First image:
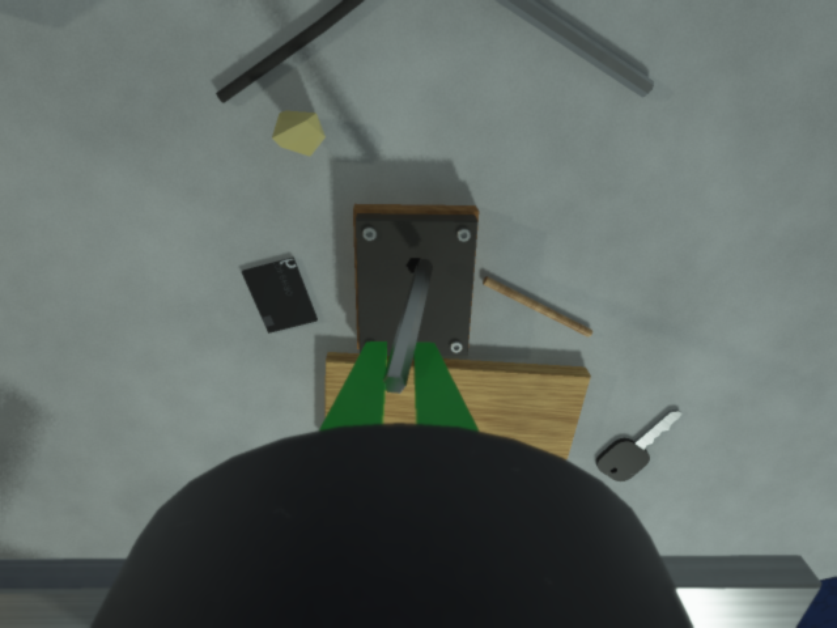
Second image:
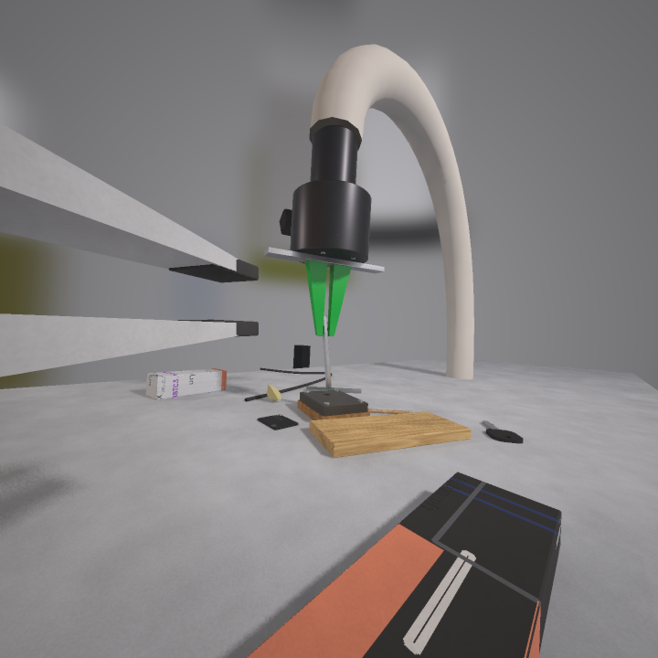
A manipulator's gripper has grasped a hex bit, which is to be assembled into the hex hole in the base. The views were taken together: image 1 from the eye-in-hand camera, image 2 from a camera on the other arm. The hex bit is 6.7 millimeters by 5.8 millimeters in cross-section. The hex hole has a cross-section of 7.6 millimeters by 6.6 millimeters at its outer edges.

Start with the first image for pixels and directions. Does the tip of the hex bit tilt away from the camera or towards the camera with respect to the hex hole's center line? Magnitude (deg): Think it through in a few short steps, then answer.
Tip at (424, 265)
50 mm back along its center line: (408, 328)
If it were straight, that would be at (432, 323)
The difference has a component of 2.4 px away from the camera
At about 2.85 px/mm, that's 2.4 / 2.85 = 0.8 mm
Its back end leans asin(0.8 / 50) = 1° that way, so its tip points towards the camera
Final answer: 1 degree towards
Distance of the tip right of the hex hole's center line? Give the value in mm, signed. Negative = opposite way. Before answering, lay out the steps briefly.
Tip at (424, 265), hex hole at (415, 265)
Gap along the axis ≈ 6.9 mm
Pushed straight in, it lands at (423, 259)
Its miss has a component of 9.3 px right
Scale that way ≈ 2.45 px/mm
Offset = 9.3 / 2.45 = 3.8 mm
Final answer: 3.8
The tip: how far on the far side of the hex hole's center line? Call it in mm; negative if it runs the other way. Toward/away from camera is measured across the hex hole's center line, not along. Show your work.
The first image: tip at (424, 265), hex hole at (415, 265)
The second image: tip at (328, 387), hex hole at (326, 394)
Let g be the gap along the axis, d the offset away from the first image's camera, and s the offset to the right in the first image
s ≈ 3.8 mm
In the first image it looks 0.5 mm out along the axis: 0.36 g + 0.93 d - 0.02 s = 0.5
In the second image it looks 7.6 mm out along the axis: 0.98 g - 0.18 d + 0.12 s = 7.6
Solving: g = 6.9 mm, d = -2.1 mm
Final answer: -2.1
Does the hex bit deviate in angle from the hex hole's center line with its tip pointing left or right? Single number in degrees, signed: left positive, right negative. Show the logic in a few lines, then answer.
Tip at (424, 265)
50 mm back along its center line: (408, 328)
If it were straight, that would be at (432, 323)
The difference has a component of 24.8 px left
At about 3.22 px/mm, that's 24.8 / 3.22 = 7.7 mm
Its back end leans asin(7.7 / 50) = 9° that way, so its tip points right
Final answer: -9
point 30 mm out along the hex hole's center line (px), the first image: (418, 295)
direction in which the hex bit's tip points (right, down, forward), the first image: [0.11, -0.47, 0.87]
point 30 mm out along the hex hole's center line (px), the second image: (328, 366)
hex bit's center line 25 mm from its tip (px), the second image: (327, 365)
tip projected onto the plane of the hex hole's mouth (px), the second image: (328, 393)
